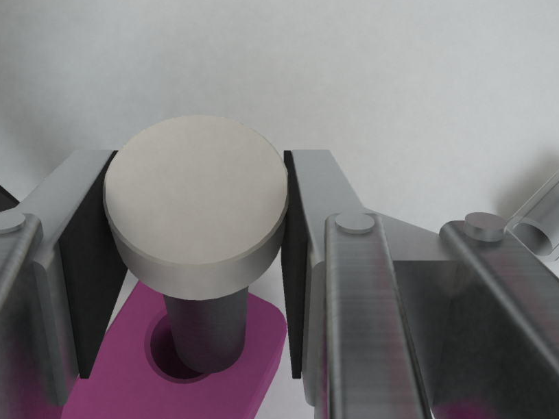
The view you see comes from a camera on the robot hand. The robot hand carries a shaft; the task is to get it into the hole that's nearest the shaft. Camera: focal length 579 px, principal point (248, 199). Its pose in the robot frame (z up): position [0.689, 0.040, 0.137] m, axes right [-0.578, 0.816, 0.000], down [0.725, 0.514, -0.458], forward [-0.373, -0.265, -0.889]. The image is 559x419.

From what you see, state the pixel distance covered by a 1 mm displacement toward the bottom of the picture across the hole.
4.0
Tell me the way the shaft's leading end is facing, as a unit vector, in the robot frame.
[0.10, 0.04, -0.99]
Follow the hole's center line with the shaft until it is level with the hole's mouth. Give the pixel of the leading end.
(210, 339)
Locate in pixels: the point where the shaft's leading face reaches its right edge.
(245, 338)
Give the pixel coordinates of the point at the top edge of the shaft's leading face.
(211, 305)
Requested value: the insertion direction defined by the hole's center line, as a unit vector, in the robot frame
[0.00, 0.00, -1.00]
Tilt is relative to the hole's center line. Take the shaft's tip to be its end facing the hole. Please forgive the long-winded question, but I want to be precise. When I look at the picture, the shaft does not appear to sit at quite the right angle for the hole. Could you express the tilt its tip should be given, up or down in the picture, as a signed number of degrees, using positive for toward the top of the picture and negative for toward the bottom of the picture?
+6°
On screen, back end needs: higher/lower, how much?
Lower, 6°
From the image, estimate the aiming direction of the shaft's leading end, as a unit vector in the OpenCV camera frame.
[-0.03, 0.55, 0.84]
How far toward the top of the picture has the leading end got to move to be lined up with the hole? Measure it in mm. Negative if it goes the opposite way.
-0.4
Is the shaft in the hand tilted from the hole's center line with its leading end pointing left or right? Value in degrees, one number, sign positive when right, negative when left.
-2
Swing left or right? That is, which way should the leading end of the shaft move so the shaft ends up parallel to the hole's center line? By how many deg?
right, 2 deg
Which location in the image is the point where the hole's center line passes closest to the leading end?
(185, 340)
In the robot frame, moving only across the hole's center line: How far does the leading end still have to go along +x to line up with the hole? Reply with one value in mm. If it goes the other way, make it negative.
3.8
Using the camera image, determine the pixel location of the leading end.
(209, 338)
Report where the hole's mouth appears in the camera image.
(185, 341)
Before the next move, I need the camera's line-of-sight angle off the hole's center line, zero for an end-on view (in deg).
15 deg
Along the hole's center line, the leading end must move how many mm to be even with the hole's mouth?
Unclear when looking along the axis: about 0 to 9 mm. A look from the side would settle it.
